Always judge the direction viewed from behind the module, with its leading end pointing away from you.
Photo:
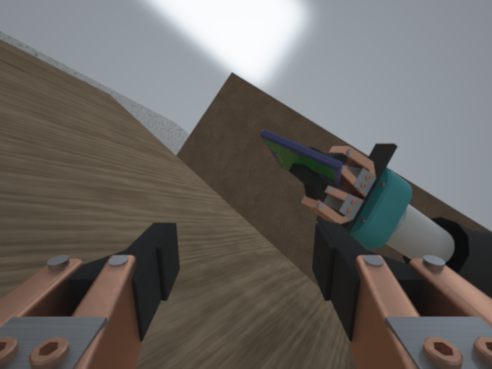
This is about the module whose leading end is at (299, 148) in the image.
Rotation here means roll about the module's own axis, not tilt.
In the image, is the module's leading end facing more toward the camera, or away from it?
Toward
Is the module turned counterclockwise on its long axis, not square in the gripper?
No
